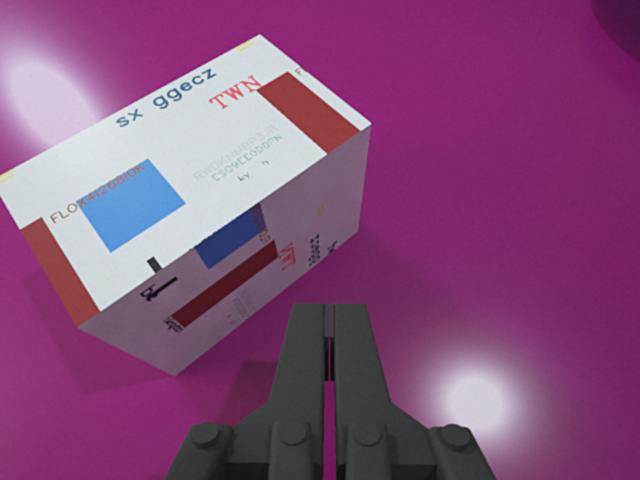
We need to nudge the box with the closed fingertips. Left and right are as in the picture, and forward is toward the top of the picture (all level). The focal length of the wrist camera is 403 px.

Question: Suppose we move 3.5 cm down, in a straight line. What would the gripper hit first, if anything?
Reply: Nothing

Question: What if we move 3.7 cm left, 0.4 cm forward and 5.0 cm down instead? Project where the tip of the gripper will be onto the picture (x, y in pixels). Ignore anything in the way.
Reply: [237, 350]

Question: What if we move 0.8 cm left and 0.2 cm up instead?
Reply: [301, 323]

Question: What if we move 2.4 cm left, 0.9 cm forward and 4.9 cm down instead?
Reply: [269, 337]
